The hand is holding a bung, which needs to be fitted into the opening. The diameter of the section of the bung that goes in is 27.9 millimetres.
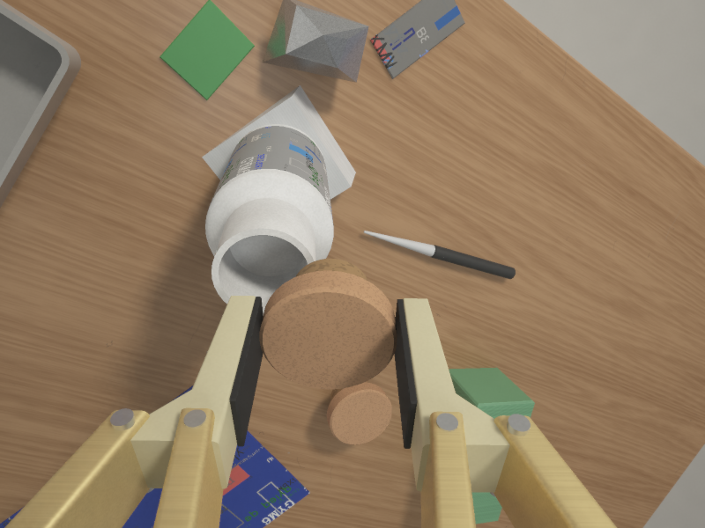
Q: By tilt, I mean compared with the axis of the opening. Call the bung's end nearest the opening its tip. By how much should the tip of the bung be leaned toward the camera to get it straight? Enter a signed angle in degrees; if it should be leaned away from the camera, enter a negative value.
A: -5°

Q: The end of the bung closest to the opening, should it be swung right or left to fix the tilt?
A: It should be swung left.

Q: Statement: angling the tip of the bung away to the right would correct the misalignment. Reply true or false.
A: false

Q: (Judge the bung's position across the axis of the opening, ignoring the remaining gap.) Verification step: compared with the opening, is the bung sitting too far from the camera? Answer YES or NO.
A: YES

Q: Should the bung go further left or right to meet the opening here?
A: left

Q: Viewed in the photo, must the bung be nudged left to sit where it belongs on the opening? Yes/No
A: Yes

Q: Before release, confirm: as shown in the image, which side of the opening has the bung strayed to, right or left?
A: Right
